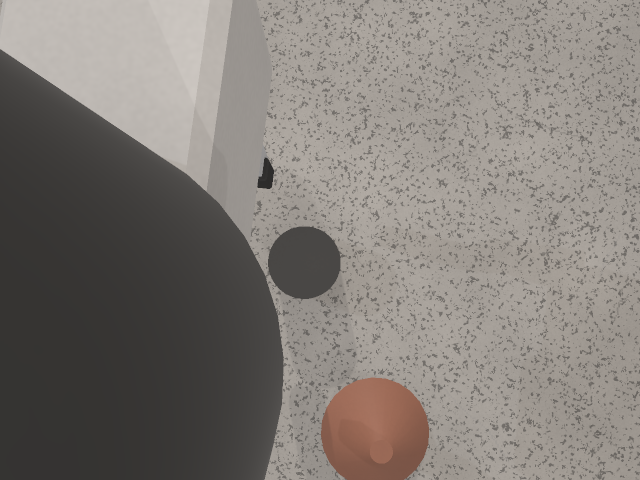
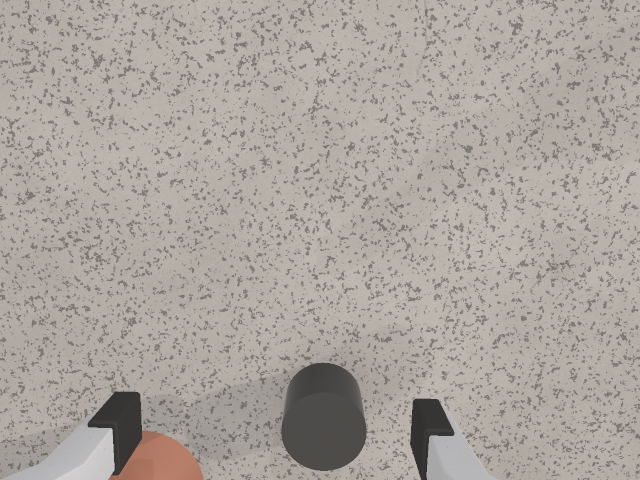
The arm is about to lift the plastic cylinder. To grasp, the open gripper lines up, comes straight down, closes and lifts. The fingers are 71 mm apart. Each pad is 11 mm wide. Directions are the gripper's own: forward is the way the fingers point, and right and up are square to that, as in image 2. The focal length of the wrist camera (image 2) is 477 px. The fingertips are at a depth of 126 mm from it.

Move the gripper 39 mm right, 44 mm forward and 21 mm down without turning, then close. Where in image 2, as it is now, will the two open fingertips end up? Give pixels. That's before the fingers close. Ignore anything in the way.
(297, 408) and (493, 412)

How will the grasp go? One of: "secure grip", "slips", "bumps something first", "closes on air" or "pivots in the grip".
bumps something first
